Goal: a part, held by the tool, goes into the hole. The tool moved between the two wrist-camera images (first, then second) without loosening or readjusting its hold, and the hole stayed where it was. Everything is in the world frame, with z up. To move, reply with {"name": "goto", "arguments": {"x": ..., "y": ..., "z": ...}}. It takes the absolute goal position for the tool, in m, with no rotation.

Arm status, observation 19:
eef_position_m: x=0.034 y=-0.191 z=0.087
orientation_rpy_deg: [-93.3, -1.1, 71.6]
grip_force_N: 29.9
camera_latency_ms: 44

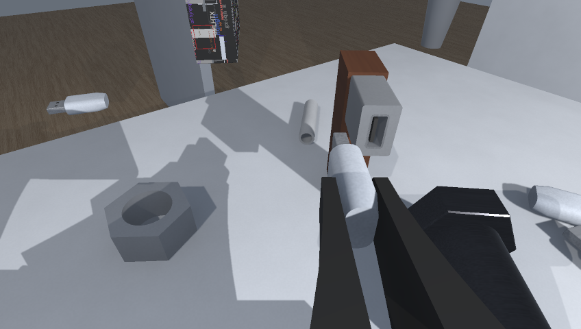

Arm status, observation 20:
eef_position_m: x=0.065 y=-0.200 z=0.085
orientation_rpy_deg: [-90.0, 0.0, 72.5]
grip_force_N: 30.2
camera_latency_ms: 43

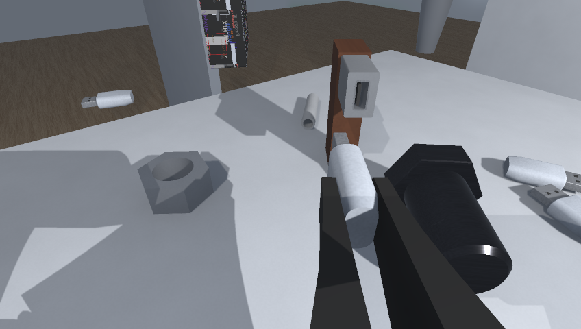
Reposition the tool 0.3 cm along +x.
{"name": "goto", "arguments": {"x": 0.068, "y": -0.200, "z": 0.085}}
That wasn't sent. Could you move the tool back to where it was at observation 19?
{"name": "goto", "arguments": {"x": 0.034, "y": -0.191, "z": 0.087}}
